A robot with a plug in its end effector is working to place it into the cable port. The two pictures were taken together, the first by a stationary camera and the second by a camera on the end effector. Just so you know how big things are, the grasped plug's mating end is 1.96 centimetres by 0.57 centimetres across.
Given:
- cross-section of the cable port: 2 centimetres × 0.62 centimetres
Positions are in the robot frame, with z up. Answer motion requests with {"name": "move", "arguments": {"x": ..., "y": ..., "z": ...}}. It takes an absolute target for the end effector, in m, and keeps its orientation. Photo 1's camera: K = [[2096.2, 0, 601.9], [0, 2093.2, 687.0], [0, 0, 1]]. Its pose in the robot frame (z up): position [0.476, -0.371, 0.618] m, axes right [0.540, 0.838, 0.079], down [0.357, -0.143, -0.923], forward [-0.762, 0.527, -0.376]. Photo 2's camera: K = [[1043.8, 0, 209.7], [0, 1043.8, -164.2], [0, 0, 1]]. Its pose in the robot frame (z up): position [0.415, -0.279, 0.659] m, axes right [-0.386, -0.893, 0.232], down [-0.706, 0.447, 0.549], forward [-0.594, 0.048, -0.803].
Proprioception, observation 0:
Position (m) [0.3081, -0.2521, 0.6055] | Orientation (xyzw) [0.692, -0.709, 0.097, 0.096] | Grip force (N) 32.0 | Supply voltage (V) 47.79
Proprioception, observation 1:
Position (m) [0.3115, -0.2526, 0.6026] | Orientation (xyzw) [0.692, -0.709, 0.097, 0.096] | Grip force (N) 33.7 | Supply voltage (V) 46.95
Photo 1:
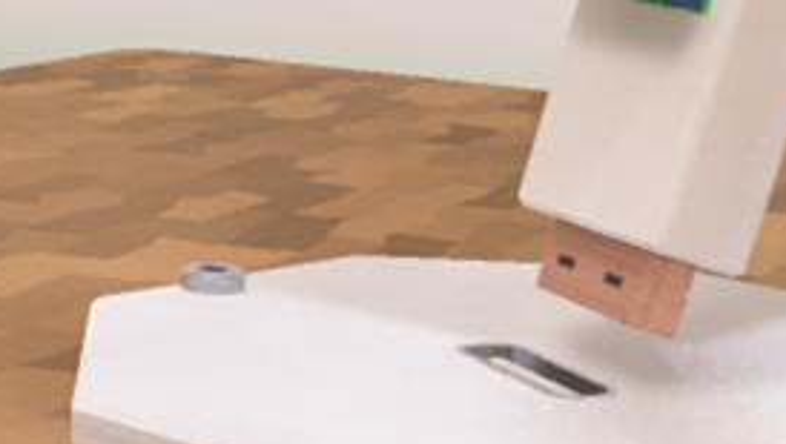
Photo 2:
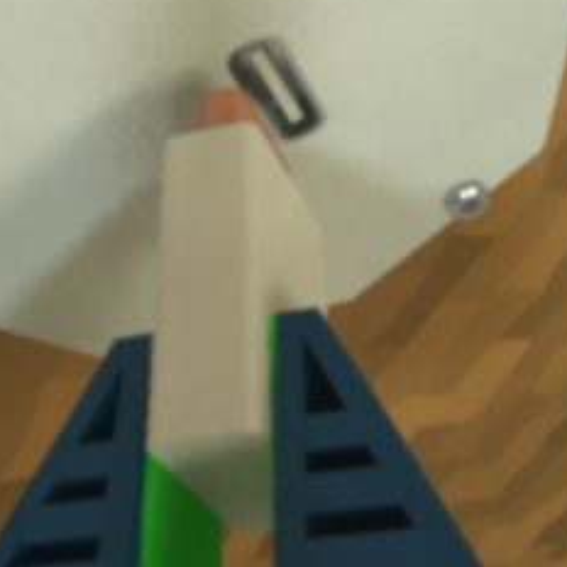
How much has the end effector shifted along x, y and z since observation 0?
[0.0034, -0.0005, -0.0029]
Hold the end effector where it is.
{"name": "move", "arguments": {"x": 0.3115, "y": -0.2526, "z": 0.6026}}
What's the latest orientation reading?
[0.692, -0.709, 0.097, 0.096]
